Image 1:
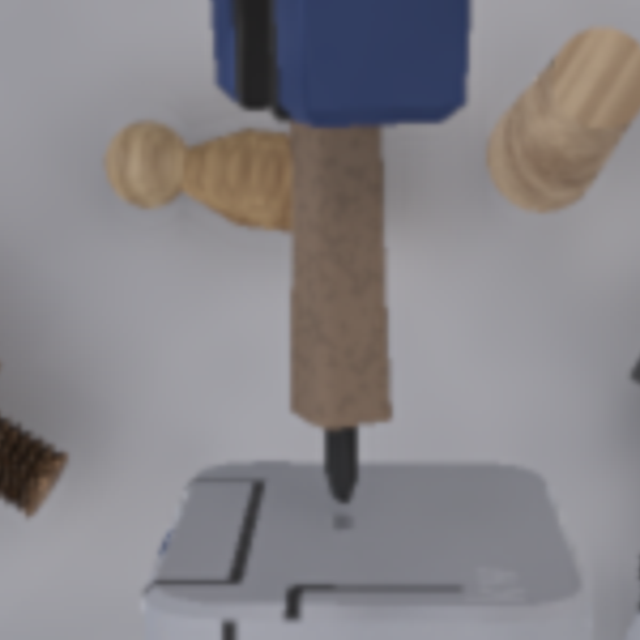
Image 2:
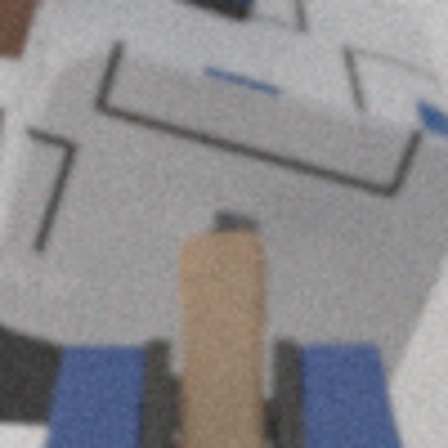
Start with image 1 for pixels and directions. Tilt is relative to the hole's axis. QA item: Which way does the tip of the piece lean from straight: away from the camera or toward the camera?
The tip leans 2° away from the camera.

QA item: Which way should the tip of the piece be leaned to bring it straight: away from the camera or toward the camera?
The tip should be leaned 2° toward the camera.

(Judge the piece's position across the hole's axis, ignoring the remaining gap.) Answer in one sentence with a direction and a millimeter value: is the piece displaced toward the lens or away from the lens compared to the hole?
It is displaced 2 mm toward the lens.

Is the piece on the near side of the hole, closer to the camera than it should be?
Yes
